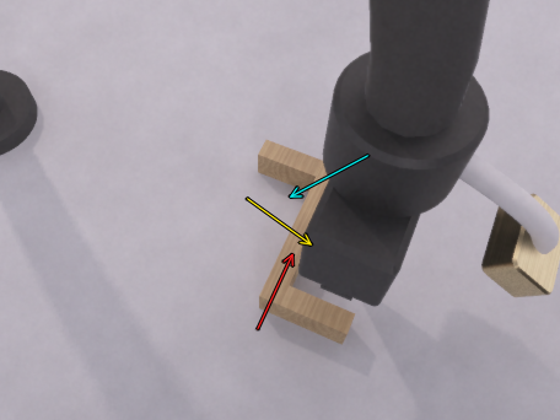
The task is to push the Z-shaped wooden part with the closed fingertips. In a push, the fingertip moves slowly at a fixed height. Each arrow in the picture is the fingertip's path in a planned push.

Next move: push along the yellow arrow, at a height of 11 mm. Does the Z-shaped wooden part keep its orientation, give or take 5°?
Yes
